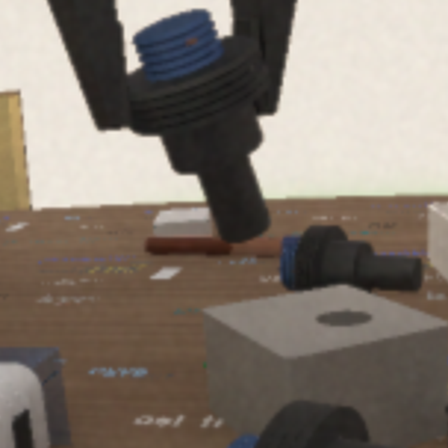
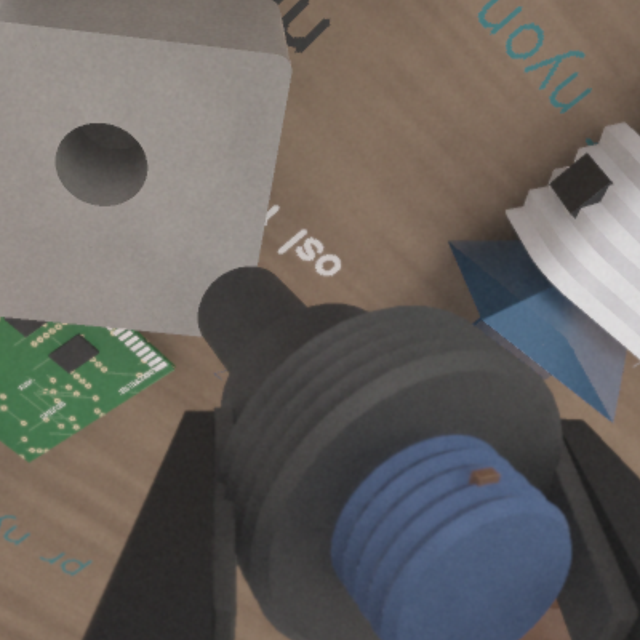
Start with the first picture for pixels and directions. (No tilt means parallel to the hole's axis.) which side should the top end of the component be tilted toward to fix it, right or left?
right
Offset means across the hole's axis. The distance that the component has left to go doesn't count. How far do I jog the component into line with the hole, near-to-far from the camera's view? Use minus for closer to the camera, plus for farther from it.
+4.2 mm
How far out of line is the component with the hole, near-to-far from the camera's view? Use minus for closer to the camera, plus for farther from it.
-4.2 mm
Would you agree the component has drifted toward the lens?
Yes
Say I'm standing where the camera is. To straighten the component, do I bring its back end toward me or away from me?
Away
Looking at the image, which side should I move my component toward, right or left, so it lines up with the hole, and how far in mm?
Right, 24.3 mm
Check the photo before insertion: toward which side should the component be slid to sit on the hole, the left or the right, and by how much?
The right, 24.3 mm
